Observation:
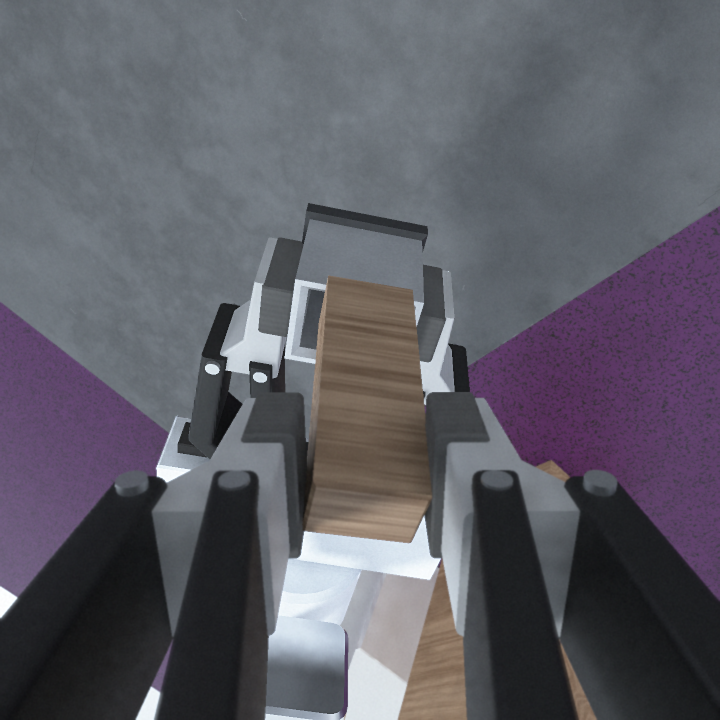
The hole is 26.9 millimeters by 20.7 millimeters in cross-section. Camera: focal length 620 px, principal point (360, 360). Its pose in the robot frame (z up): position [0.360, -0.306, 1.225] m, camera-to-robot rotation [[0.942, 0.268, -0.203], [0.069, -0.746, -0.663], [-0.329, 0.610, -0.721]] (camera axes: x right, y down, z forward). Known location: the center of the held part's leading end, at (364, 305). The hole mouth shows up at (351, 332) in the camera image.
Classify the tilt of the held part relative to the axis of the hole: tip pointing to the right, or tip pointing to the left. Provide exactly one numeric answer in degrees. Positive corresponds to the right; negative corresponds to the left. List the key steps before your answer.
Tip at (364, 305)
50 mm back along its center line: (364, 452)
If it were straight, that would be at (351, 451)
The difference has a component of 13.4 px to the right
At about 4.91 px/mm, that's 13.4 / 4.91 = 2.7 mm
Its back end leans asin(2.7 / 50) = 3° that way, so its tip points to the left
=> -3
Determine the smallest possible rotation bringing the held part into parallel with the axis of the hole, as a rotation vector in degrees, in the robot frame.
[0, -3, 0]
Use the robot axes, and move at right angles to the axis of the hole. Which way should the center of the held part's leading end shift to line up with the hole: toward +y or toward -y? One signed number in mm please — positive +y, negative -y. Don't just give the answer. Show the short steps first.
Move to the right ≈ -2.9 mm, along [0.96, -0.01, -0.27]
Move further from the camera ≈ 10.7 mm, along [-0.01, -1.00, 0.00]
y: -2.9 × -0.01 + 10.7 × -1.0 = -10.7 mm
=> -10.7
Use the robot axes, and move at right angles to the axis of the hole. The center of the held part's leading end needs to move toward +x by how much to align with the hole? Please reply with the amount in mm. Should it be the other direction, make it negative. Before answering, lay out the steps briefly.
Move to the right ≈ -2.9 mm, along [0.96, -0.01, -0.27]
Move further from the camera ≈ 10.7 mm, along [-0.01, -1.00, 0.00]
x: -2.9 × 0.96 + 10.7 × -0.01 = -2.9 mm
=> -2.9
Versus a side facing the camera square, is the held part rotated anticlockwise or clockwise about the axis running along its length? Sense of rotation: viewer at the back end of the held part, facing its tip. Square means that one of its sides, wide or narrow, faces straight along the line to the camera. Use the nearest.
Clockwise
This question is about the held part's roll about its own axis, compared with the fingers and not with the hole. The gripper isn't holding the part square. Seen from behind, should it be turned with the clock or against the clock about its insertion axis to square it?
It should be turned against the clock.
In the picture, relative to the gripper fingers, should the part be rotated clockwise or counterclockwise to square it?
It should be rotated counterclockwise.
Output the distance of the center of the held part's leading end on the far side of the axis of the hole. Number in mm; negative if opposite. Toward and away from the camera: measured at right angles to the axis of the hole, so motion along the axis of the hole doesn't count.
-10.7
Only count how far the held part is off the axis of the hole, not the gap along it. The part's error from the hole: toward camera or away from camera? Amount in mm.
Toward camera, 10.7 mm.
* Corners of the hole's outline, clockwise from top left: (307, 293), (407, 311), (390, 367), (298, 351)
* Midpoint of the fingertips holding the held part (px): (365, 450)
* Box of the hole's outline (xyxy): [298, 293, 407, 367]
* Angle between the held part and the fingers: 19 degrees
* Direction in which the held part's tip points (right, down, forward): [0.00, -0.67, 0.74]
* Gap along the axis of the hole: 1.4 mm
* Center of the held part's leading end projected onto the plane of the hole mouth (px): (364, 302)
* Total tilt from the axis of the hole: 3 degrees
